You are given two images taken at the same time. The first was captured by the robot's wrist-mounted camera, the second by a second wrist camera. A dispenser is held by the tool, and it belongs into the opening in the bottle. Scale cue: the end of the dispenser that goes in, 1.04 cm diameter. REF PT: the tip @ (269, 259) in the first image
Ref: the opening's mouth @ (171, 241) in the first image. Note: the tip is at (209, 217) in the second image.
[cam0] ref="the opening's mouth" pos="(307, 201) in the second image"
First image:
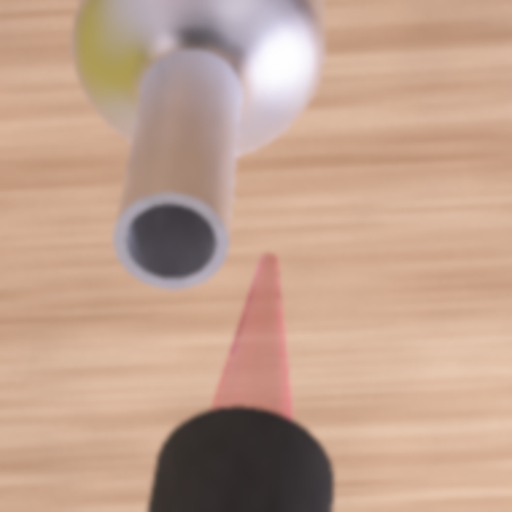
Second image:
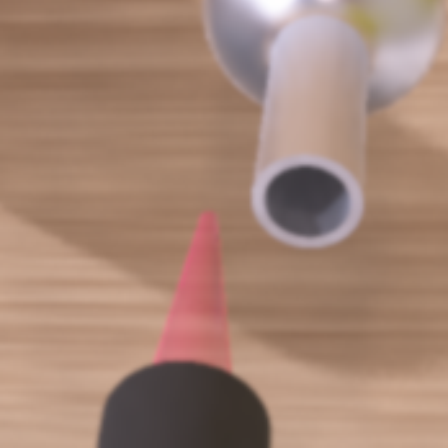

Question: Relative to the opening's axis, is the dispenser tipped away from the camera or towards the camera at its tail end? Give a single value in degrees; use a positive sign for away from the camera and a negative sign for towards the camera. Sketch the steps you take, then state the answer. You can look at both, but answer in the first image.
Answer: If it were straight, the dispenser would be seen about 36° from end-on
It's seen about 37° from end-on
Its tail end leans 37 - 36 = 1° away from the camera, so its tip points towards the camera
Answer: 1
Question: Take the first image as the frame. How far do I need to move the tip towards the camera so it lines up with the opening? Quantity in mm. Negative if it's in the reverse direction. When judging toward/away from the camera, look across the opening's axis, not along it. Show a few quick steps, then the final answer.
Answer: The first image: tip at (269, 259), opening at (171, 241)
The second image: tip at (209, 217), opening at (307, 201)
Let g be the gap along the axis, d the offset away from the first image's camera, and s the offset to the right in the first image
s ≈ 11.9 mm
In the first image it looks 0.6 mm out along the axis: 0.59 g + 0.81 d - 0.04 s = 0.6
In the second image it looks 3.2 mm out along the axis: 0.59 g - 0.81 d - 0.03 s = 3.2
Solving: g = 3.9 mm, d = -1.5 mm
Answer: -1.5
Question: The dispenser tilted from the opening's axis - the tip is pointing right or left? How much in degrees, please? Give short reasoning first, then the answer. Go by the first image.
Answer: Tip at (269, 259)
30 mm back along its center line: (248, 439)
If it were straight, that would be at (261, 439)
The difference has a component of 12.5 px left
At about 9.84 px/mm, that's 12.5 / 9.84 = 1.3 mm
Its tail end leans asin(1.3 / 30) = 2° that way, so its tip points right
Answer: 2° right
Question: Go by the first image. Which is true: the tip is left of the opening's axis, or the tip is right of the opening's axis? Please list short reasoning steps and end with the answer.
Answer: Tip at (269, 259), opening at (171, 241)
Gap along the axis ≈ 3.9 mm
Pushed straight in, it lands at (270, 239)
Its miss has a component of 98.3 px right
Scale that way ≈ 8.24 px/mm
Offset = 98.3 / 8.24 = 11.9 mm
Answer: right
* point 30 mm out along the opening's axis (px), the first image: (147, 414)
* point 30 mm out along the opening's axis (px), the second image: (292, 369)
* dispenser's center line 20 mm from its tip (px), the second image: (197, 327)
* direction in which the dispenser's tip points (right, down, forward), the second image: [0.07, -0.38, 0.92]
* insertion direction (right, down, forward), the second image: [0.11, -0.38, 0.92]
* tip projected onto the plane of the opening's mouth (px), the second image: (212, 198)
